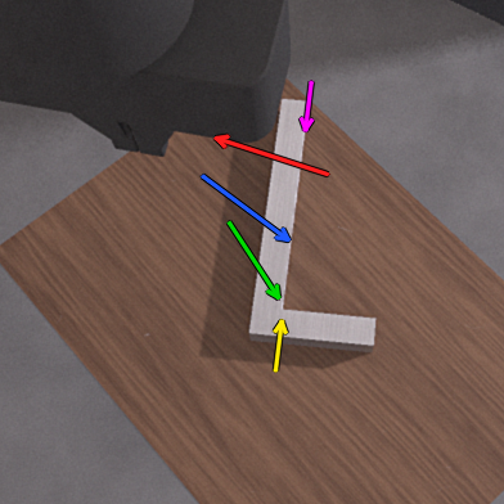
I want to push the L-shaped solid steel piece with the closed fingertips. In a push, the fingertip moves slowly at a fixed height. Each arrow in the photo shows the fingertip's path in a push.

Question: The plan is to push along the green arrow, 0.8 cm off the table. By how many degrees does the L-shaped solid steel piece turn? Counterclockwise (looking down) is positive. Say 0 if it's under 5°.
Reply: 12
